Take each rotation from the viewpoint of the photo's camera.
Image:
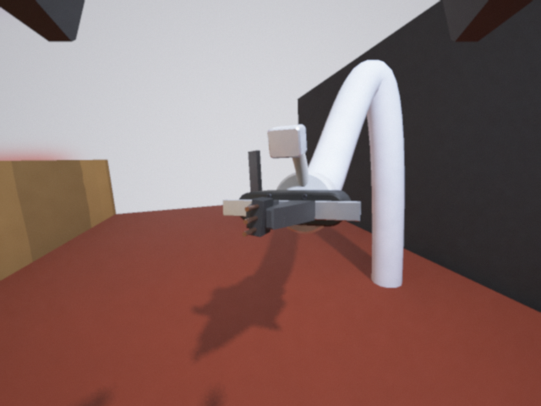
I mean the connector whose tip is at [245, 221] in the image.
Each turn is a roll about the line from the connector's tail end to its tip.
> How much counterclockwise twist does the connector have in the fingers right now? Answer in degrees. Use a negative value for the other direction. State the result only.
-7
